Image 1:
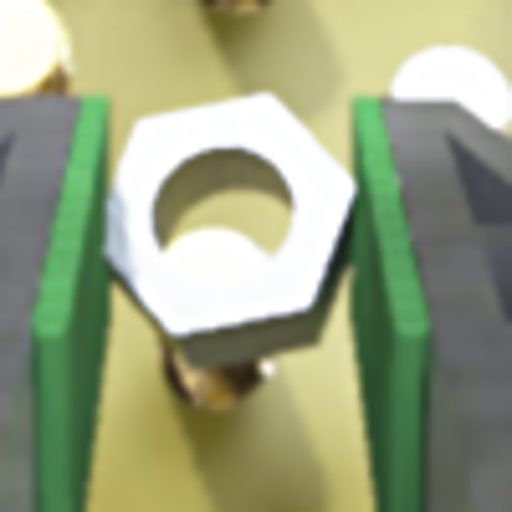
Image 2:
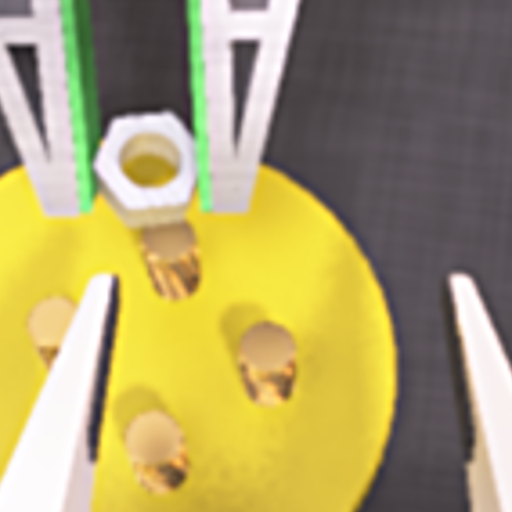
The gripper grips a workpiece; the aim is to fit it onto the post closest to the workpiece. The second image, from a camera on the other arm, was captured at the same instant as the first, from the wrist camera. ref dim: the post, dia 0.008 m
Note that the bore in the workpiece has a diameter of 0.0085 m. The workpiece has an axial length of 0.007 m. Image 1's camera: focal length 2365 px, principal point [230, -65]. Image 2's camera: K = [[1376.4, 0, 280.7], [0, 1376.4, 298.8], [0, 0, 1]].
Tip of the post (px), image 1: [213, 286]
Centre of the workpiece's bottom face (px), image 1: [238, 258]
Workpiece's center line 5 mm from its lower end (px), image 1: [226, 224]
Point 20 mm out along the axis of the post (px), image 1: [210, 171]
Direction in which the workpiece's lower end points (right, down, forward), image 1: [0.13, 0.50, 0.86]
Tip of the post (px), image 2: [167, 236]
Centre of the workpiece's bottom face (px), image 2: [148, 181]
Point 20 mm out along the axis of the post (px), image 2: [154, 170]
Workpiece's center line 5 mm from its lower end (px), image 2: [149, 166]
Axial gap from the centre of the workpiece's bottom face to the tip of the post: 12.3 mm
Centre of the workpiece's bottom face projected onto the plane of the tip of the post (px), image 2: [157, 221]
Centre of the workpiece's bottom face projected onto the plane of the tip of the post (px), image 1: [237, 323]
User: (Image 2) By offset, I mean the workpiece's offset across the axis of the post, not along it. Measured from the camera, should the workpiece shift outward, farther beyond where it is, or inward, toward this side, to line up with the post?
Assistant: Inward
